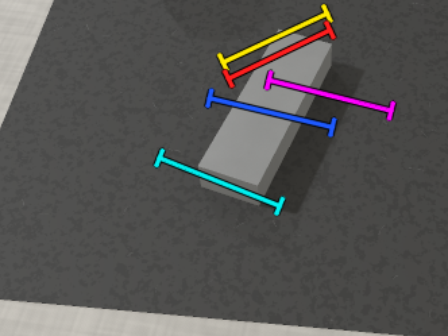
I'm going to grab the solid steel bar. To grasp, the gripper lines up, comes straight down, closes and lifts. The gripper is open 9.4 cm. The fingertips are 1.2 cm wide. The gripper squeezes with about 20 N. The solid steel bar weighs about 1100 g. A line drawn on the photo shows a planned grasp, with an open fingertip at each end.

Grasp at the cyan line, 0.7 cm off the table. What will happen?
It swings in the fingers, since they grip too far from its center of mass.
